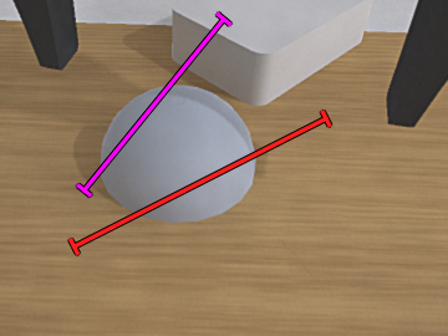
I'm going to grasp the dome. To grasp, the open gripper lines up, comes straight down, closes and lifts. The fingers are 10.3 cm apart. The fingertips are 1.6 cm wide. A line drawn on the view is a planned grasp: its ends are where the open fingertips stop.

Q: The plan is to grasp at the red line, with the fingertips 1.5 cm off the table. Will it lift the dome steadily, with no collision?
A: No
